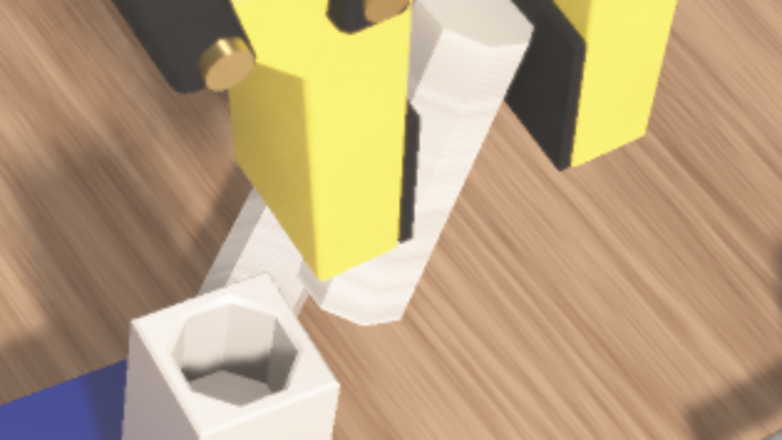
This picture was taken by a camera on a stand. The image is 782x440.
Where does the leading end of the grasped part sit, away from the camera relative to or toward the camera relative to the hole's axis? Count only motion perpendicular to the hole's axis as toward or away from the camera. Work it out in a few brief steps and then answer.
Tip at (352, 285), hole at (235, 350)
Gap along the axis ≈ 4.5 mm
Pushed straight in, it lands at (348, 312)
Its miss has a component of 54.3 px away from the camera
Scale that way ≈ 7.98 px/mm
Offset = 54.3 / 7.98 = 6.8 mm
=> away
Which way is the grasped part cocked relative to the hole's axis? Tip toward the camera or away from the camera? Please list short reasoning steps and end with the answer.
If it were straight, the grasped part would be seen about 38° from end-on
It's seen about 53° from end-on
Its rear end leans 53 - 38 = 15° away from the camera, so its tip points toward the camera
=> toward
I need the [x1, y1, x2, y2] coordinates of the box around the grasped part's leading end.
[298, 246, 407, 325]
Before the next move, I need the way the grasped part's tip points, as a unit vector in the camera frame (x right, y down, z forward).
[-0.29, 0.76, 0.59]
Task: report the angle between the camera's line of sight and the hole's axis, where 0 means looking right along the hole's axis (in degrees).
36°
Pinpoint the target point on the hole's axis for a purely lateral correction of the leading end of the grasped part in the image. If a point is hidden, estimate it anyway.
(238, 323)
